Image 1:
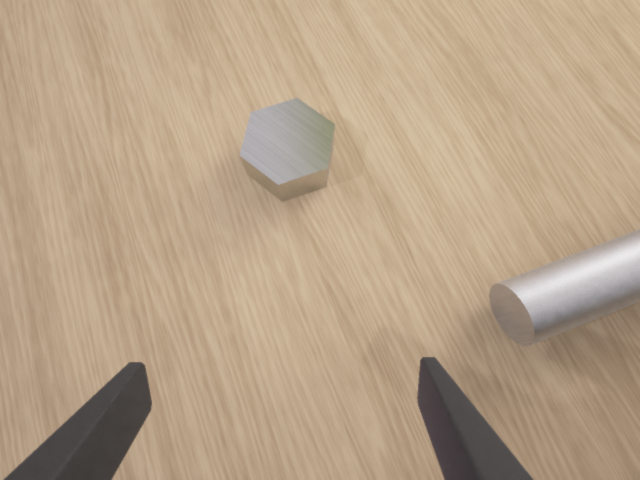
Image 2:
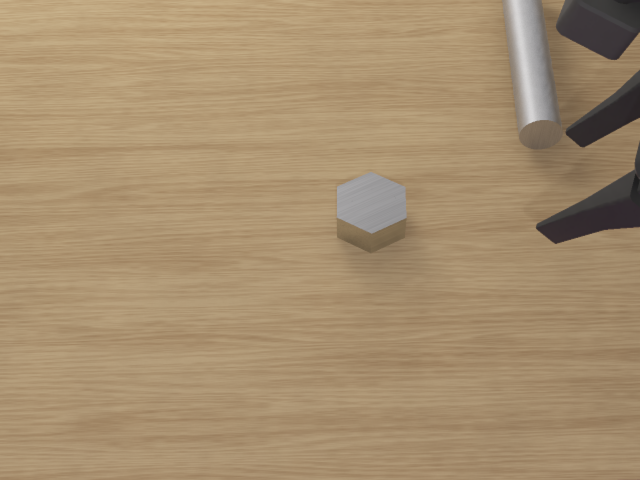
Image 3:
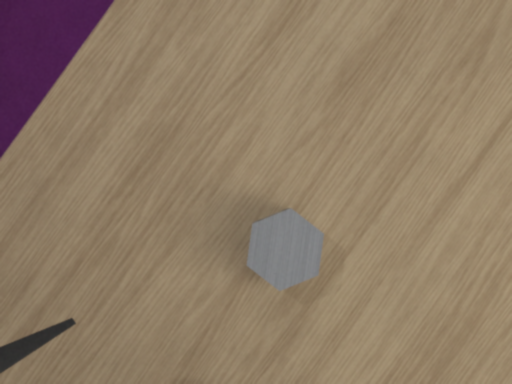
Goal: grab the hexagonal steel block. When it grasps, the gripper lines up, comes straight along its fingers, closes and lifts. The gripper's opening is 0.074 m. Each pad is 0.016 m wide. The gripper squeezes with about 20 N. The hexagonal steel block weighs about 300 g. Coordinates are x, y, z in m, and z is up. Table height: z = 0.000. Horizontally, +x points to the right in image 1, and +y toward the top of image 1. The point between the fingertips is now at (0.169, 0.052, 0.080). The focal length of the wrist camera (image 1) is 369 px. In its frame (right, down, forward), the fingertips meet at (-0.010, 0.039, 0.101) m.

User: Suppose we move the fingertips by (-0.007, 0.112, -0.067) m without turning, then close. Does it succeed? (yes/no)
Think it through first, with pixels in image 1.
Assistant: Open fingertips: (220, 152) and (357, 150)
Their height above the table: 0.012 m
Way in: clear.
The fingers overlap it by 0.017 m from their tips.
Width at the pads: 0.047 m
Once gripped, the pads press on it about 5° from head-on.
Weight: about 300 g
Center of mass: (289, 150)
The pads can hold that.
Answer: yes

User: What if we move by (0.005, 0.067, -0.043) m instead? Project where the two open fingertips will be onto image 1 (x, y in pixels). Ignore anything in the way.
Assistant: (224, 213) and (392, 210)

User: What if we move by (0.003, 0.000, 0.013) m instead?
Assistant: (135, 388) and (443, 382)

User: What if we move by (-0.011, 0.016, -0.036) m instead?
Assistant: (168, 331) and (362, 328)

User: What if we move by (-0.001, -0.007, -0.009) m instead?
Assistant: (157, 407) and (410, 402)

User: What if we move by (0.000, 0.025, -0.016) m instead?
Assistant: (180, 301) and (400, 297)
